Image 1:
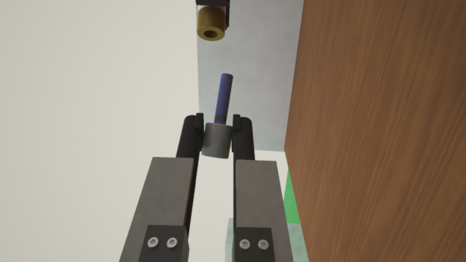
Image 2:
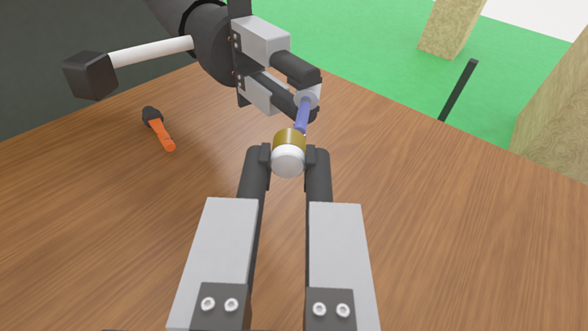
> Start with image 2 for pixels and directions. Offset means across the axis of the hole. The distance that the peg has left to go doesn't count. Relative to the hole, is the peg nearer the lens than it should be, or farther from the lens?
Farther

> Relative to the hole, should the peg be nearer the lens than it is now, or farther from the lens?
Nearer

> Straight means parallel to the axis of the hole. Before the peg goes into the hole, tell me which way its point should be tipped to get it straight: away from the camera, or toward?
Toward

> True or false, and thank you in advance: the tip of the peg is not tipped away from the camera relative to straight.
False

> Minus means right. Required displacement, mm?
6.4 mm

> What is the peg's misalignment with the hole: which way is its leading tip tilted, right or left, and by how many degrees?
Left, 6 degrees

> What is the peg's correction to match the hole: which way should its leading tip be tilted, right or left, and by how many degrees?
Right, 6 degrees
